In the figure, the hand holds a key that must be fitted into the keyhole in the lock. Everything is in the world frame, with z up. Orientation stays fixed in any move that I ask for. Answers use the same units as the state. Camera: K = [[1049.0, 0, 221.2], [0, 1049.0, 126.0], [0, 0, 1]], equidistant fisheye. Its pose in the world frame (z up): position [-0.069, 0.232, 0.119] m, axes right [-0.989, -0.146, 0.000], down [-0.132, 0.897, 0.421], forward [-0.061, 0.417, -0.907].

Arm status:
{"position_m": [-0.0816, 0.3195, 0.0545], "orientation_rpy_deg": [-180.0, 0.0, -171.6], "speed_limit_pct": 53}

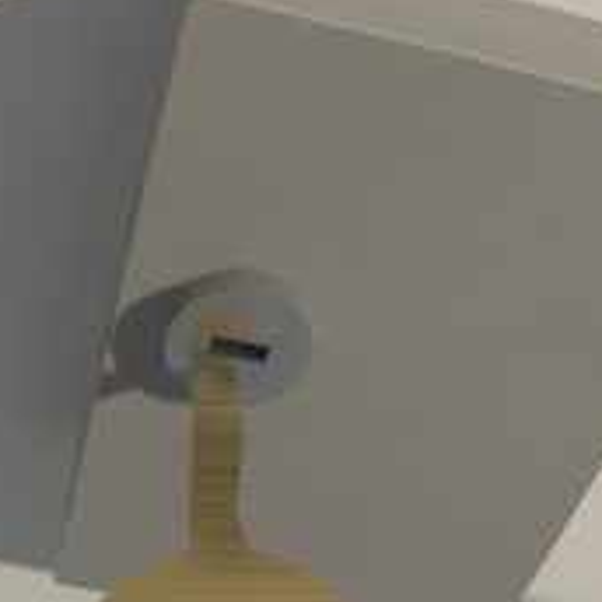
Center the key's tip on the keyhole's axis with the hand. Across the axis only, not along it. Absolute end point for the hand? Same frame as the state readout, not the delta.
[-0.0834, 0.3159, 0.0545]

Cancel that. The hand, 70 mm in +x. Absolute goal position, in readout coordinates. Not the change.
[-0.0116, 0.3195, 0.0545]

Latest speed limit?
53%
